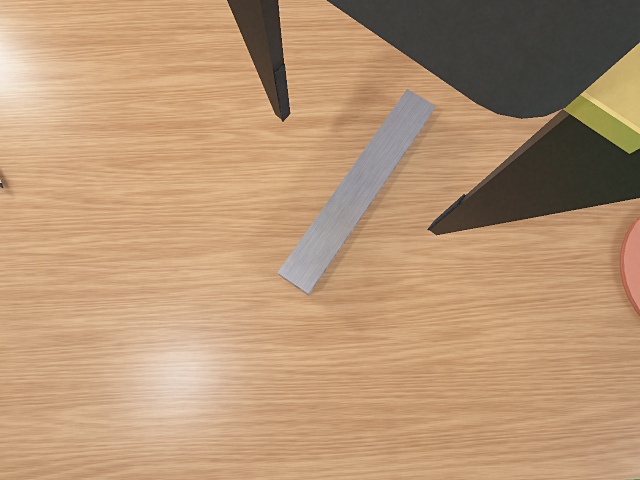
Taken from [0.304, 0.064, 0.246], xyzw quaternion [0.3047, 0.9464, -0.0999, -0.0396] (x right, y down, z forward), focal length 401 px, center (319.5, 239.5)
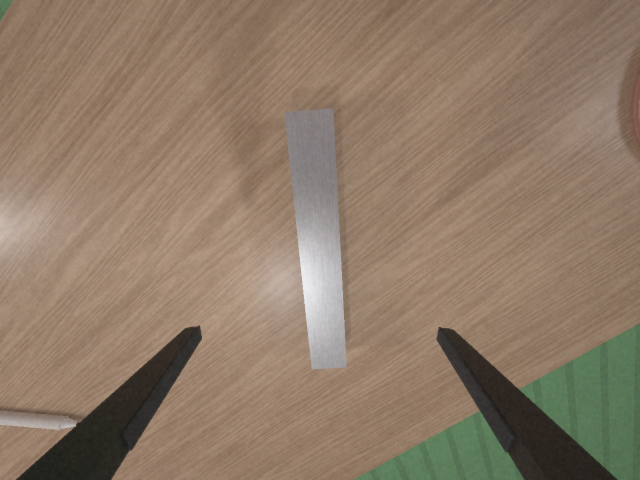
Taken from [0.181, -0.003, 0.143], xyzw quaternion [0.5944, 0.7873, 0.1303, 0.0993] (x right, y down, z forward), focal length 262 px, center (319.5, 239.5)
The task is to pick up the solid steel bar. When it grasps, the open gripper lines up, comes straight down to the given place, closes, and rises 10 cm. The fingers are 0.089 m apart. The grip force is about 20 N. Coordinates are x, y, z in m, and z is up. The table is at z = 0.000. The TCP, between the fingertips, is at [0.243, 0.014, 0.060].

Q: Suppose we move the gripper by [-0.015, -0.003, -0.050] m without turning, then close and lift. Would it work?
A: Yes

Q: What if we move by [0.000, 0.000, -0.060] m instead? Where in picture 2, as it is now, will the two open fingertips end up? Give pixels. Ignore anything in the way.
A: [244, 265] and [394, 266]
